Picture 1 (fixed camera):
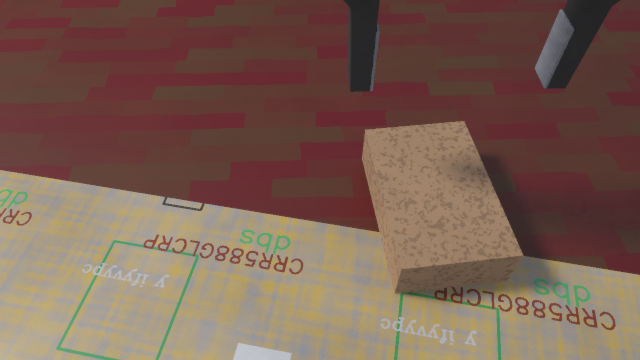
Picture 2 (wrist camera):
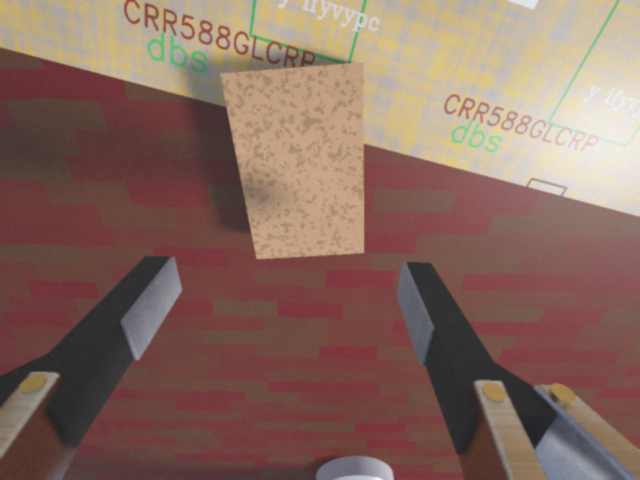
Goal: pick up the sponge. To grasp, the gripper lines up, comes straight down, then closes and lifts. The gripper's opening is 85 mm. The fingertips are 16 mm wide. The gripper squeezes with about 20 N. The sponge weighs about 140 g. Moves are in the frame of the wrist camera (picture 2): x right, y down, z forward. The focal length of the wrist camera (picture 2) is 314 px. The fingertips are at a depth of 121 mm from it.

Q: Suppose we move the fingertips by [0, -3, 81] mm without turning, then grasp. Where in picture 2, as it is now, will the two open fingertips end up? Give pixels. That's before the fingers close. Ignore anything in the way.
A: [236, 255] and [368, 259]

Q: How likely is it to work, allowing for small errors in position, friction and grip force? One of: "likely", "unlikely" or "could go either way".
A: unlikely

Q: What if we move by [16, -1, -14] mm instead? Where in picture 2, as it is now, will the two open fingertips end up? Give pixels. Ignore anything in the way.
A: [207, 274] and [455, 280]

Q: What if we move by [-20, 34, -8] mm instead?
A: [113, 370] and [350, 374]

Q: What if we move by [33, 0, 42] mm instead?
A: [279, 264] and [442, 268]

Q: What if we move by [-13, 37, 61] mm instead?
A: [203, 326] and [350, 329]

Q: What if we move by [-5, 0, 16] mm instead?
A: [184, 269] and [378, 274]

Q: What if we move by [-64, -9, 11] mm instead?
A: [36, 250] and [240, 255]

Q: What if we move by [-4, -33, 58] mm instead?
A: [218, 205] and [367, 209]

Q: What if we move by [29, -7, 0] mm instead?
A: [254, 255] and [473, 260]
